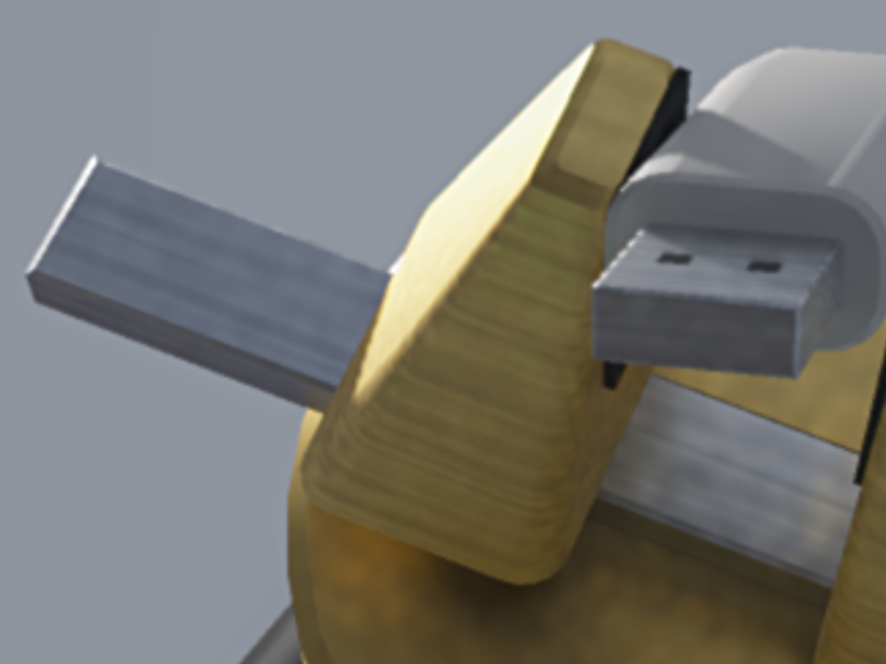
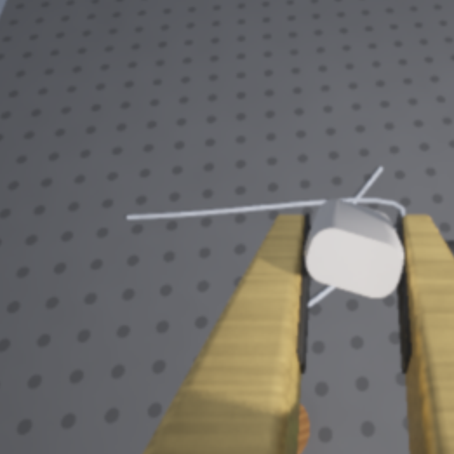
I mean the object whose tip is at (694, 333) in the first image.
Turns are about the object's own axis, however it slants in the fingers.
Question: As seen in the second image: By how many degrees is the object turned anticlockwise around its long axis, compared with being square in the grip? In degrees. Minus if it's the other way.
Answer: -17

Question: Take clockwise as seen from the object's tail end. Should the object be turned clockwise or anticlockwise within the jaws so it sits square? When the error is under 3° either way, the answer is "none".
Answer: anticlockwise

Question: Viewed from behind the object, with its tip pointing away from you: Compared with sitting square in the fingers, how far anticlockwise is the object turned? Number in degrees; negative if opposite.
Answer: -17
